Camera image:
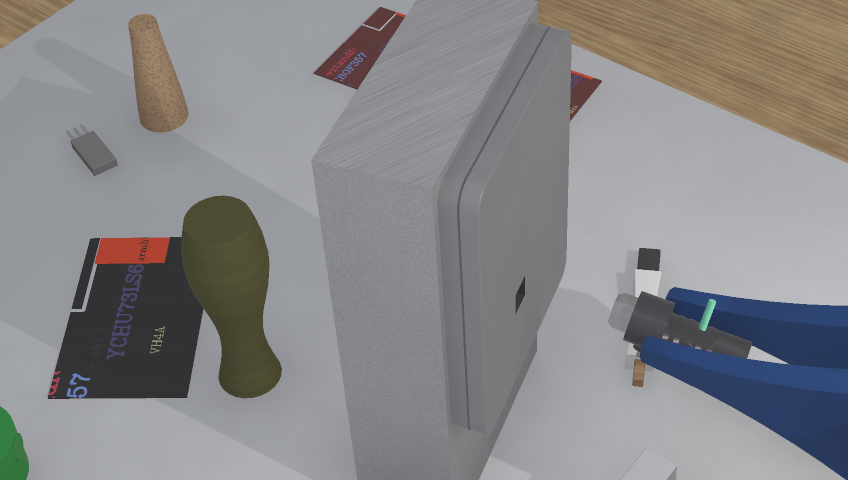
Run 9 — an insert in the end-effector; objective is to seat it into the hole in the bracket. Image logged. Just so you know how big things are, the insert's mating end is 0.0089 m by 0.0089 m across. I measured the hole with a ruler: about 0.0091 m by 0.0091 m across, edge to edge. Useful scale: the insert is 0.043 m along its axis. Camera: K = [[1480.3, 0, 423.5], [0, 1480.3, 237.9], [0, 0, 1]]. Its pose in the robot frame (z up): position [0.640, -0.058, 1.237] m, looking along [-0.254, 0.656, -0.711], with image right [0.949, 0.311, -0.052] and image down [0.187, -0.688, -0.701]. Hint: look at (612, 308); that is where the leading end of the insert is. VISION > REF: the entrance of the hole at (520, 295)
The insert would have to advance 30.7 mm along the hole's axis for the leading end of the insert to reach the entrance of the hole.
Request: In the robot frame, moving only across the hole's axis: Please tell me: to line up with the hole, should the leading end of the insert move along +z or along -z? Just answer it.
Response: -z
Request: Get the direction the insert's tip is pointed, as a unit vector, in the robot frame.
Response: [-0.98, 0.07, 0.16]
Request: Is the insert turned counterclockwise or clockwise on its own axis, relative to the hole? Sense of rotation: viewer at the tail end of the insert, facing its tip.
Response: clockwise
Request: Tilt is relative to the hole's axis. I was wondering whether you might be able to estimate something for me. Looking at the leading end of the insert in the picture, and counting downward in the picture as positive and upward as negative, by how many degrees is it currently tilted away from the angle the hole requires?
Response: -6°
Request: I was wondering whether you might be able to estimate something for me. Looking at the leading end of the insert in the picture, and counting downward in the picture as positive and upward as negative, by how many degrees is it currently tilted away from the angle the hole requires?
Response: -6°
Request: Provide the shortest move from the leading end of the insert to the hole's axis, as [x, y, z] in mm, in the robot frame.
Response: [0.1, 1.2, -6.5]
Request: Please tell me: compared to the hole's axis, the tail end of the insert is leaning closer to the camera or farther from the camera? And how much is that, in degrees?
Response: 7° farther
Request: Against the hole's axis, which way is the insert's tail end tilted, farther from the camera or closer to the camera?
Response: farther
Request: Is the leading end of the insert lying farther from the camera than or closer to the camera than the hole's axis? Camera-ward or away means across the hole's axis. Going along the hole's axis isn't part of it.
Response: closer
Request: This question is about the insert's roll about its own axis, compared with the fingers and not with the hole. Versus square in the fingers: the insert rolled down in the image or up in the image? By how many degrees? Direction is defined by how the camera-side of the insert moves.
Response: 19° up
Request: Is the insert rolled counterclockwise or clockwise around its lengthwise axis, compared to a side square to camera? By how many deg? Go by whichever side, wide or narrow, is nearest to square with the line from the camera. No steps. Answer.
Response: 21° counterclockwise
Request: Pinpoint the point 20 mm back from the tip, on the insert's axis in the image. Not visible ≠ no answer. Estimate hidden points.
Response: (674, 330)
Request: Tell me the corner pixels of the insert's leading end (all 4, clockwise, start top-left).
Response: (618, 294), (611, 314), (607, 321), (614, 301)
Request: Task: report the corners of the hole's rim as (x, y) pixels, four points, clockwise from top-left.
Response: (524, 275), (524, 294), (515, 314), (515, 295)
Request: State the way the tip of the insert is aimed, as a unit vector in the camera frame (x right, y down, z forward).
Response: [-0.92, -0.34, 0.18]
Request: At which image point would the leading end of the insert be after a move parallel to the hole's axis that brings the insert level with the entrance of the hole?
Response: (518, 284)
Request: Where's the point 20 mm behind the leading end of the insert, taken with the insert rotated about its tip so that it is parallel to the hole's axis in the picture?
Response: (676, 324)
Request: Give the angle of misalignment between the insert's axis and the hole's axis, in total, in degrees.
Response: 9
